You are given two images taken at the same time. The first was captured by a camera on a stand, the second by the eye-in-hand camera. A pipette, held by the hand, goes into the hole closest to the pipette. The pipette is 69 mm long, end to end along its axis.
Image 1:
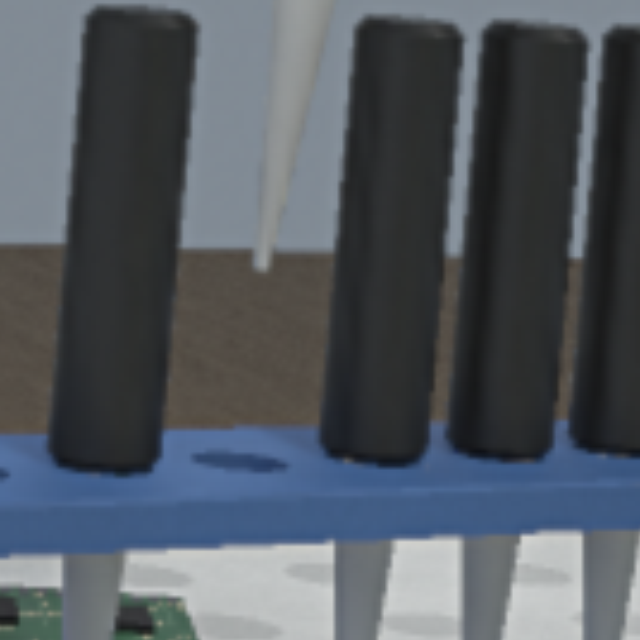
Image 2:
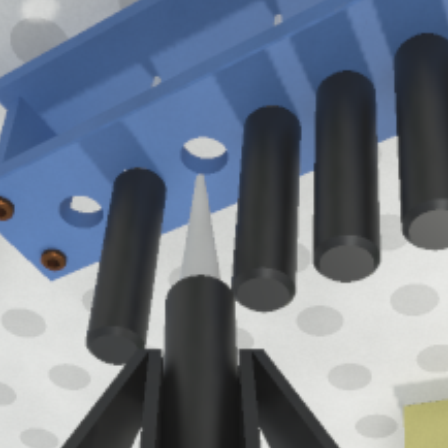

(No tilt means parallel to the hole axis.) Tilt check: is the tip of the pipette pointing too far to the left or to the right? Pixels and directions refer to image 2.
left

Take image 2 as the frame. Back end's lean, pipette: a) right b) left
a

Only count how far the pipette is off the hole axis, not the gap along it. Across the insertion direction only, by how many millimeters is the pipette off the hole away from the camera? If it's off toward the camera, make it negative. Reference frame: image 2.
-9.0 mm

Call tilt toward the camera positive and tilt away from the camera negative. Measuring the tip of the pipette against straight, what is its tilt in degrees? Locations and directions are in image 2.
-9.8°
